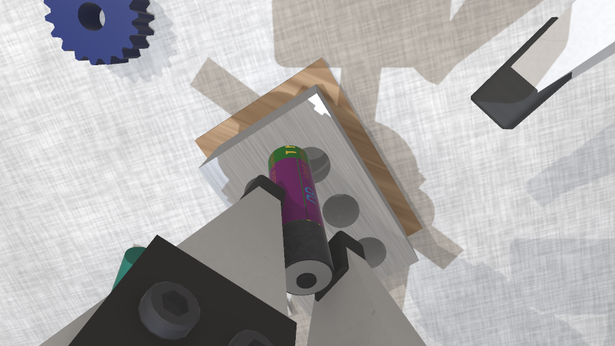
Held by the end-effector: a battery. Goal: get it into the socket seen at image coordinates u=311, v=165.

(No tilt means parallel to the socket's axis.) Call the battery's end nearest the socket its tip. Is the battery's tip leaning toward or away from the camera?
It's leaning toward the camera.

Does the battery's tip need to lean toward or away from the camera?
It needs to lean away from the camera.

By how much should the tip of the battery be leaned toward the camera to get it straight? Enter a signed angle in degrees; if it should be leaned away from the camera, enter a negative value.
-17°

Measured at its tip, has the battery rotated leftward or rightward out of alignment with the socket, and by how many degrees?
Leftward, 10°

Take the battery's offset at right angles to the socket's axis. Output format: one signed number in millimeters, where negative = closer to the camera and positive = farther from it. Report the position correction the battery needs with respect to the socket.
4.0

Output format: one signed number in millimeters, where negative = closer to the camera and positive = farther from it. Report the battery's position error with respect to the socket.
-4.0

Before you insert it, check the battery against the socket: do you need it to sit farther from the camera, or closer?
Farther

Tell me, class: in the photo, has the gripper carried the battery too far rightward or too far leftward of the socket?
It has carried it too far leftward.

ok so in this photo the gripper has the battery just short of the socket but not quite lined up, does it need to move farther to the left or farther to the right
farther to the right

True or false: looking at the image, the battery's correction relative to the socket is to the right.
True
